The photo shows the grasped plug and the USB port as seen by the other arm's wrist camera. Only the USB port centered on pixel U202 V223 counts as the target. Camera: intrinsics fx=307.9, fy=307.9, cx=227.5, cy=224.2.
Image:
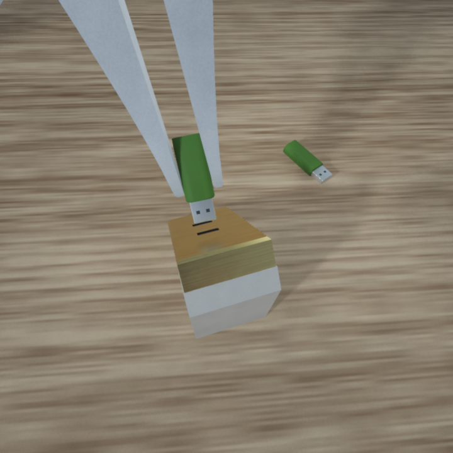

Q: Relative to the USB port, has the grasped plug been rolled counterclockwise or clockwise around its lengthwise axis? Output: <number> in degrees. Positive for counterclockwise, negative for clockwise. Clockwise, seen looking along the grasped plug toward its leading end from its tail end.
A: -11

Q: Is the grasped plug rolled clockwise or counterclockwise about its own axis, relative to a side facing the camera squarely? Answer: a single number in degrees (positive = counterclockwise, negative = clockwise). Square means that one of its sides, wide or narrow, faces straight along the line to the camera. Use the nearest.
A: -4

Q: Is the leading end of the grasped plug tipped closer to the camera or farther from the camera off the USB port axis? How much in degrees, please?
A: 0 degrees

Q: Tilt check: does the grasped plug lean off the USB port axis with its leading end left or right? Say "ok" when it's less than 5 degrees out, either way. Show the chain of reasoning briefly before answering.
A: Leading end at (205, 220)
30 mm back along its center line: (193, 165)
If it were straight, that would be at (193, 165)
The difference has a component of 0.0 px right
At about 1.95 px/mm, that's 0.0 / 1.95 = 0.0 mm
Its tail end leans asin(0.0 / 30) = 0° that way
Answer: ok

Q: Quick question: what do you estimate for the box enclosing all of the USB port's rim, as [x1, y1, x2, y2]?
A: [192, 220, 212, 226]

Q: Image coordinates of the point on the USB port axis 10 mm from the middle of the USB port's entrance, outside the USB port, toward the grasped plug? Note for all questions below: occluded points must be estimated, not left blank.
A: (198, 208)

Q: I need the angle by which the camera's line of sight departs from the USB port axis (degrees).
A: 76

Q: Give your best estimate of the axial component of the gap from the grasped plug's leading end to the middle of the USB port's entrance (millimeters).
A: 7.6

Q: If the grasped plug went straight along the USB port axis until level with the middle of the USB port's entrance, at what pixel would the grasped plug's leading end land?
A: (208, 233)
